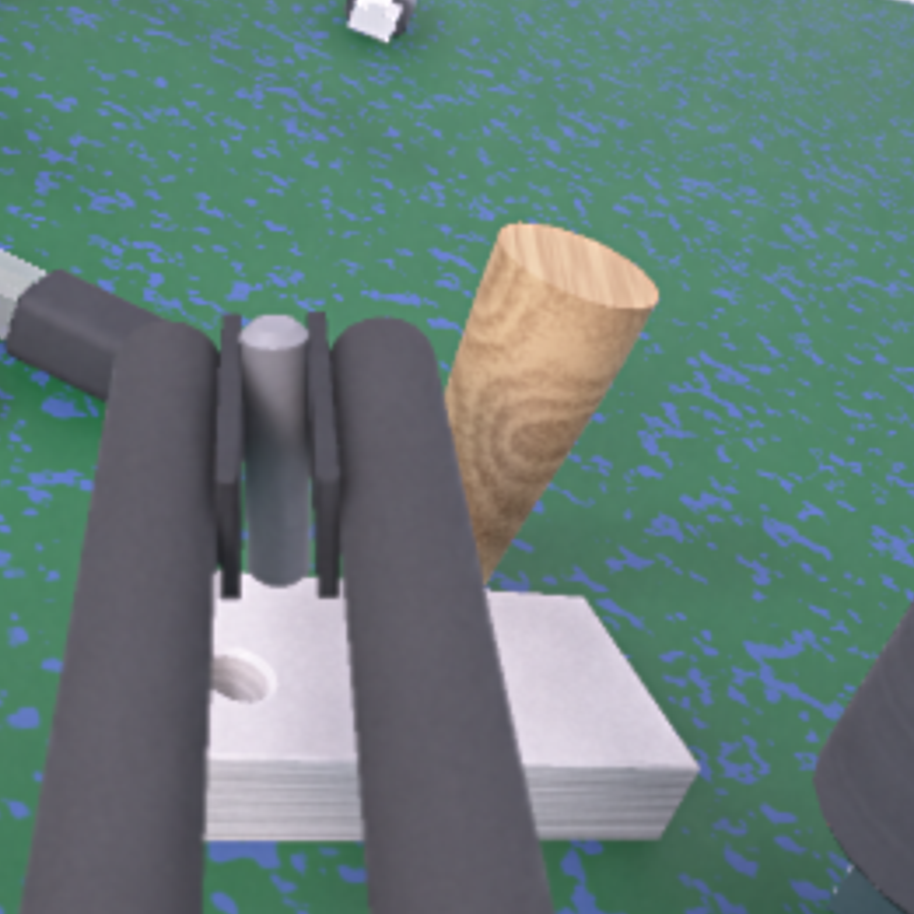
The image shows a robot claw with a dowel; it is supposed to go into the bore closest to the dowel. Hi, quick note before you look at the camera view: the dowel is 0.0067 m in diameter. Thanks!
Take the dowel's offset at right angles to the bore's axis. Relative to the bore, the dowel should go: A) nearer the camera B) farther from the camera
A
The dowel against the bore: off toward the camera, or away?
away
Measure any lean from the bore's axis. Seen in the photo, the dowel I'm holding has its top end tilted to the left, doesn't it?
Yes
